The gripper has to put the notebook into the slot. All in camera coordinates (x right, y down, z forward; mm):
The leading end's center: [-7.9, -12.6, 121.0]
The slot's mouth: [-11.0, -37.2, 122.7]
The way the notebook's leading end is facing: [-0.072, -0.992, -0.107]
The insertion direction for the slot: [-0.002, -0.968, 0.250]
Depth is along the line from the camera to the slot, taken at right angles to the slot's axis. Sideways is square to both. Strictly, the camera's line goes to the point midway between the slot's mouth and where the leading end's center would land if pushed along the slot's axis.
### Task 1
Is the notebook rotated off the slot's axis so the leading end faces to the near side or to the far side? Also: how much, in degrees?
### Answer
Near side, 20.3 deg
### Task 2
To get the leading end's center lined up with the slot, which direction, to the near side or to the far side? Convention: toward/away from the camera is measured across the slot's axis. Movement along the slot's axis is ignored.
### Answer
Near side
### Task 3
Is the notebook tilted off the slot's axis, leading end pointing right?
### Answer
No
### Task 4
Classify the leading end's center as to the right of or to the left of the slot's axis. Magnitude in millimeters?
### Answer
Right, 3.4 mm
